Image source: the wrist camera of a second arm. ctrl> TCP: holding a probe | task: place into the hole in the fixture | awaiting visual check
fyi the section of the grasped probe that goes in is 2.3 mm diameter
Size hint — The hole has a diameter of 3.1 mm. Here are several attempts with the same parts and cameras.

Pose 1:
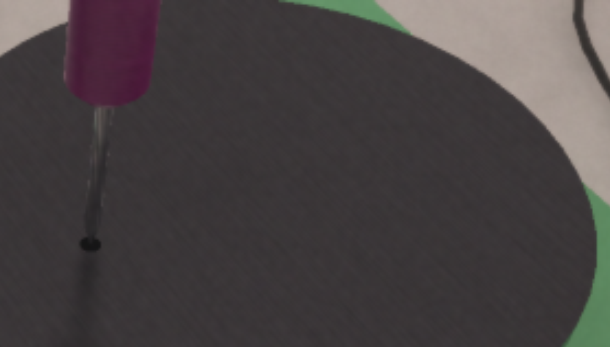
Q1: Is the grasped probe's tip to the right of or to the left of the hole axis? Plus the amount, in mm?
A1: 0.0 mm
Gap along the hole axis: 0.2 mm

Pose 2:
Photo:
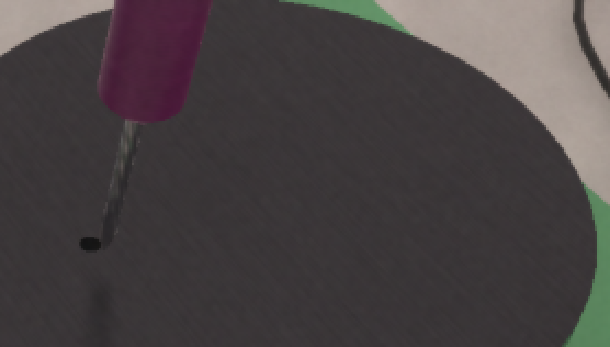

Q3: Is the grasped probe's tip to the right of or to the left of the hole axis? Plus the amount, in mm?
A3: Right, 1.9 mm
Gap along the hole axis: 2.9 mm

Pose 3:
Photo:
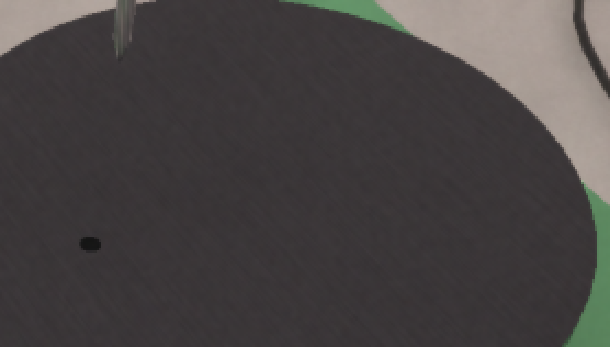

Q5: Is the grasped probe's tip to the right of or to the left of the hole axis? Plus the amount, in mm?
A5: Right, 1.4 mm
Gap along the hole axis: 29.3 mm

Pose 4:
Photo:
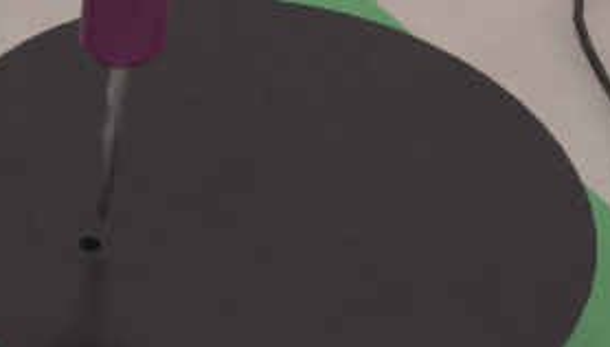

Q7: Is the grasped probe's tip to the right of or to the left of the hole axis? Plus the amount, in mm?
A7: Right, 1.3 mm
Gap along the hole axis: 3.0 mm

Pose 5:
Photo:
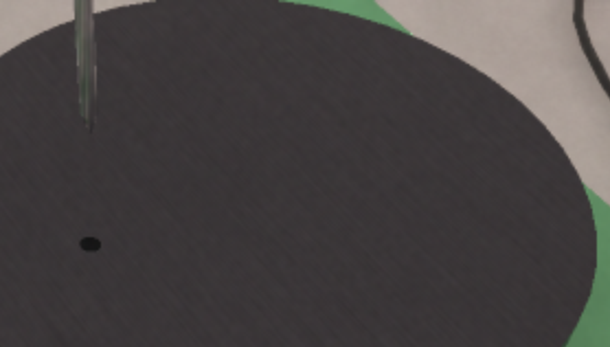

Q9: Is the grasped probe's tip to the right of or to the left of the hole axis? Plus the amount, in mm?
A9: Left, 1.5 mm
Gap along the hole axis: 19.7 mm

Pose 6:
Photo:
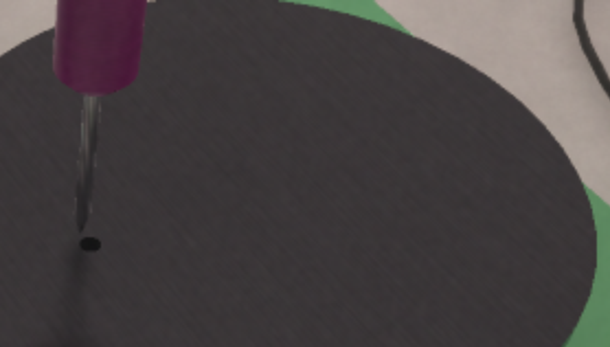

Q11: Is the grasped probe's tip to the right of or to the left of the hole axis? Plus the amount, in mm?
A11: Left, 1.6 mm
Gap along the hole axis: 0.6 mm

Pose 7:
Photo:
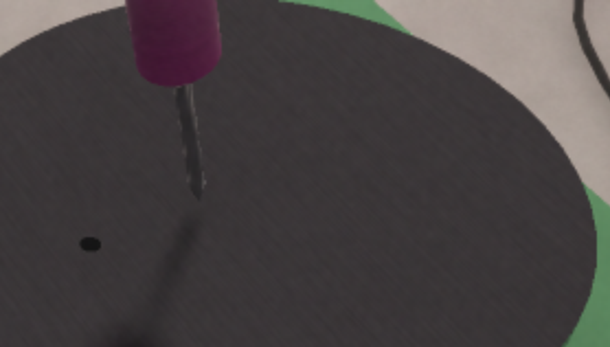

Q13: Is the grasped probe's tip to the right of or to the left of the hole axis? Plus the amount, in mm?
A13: Right, 14.5 mm
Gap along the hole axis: 1.2 mm

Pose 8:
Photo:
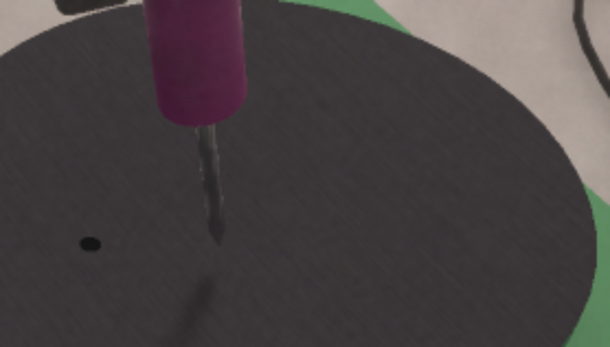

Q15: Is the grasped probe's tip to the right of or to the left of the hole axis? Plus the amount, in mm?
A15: Right, 17.8 mm
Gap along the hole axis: 2.6 mm
